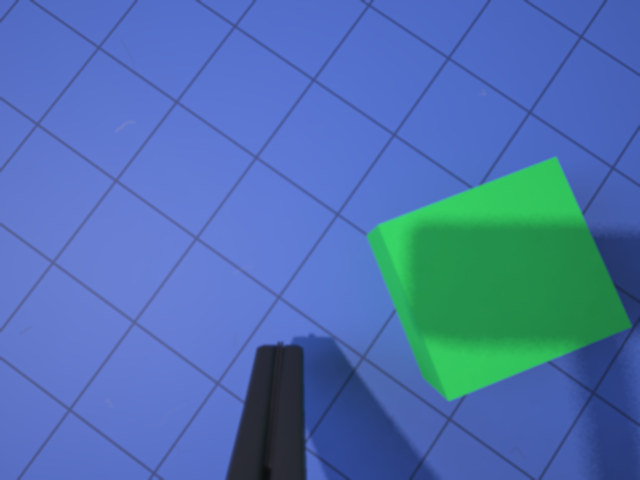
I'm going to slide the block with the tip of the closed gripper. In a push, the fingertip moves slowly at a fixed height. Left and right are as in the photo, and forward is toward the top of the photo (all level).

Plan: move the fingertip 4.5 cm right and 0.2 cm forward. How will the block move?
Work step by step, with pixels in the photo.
The push goes from [281, 357] to [448, 350].
In the photo, it goes mostly right.
The center of mass is at [484, 276].
The push's line passes below the center of mass.
Pushing right, below the center of mass, turns it counterclockwise.
Answer: It slides, and turns counterclockwise by about 20° (seen from above).

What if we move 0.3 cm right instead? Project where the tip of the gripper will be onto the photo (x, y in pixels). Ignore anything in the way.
[293, 357]

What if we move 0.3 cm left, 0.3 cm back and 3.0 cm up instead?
[254, 398]

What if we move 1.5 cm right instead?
[338, 357]
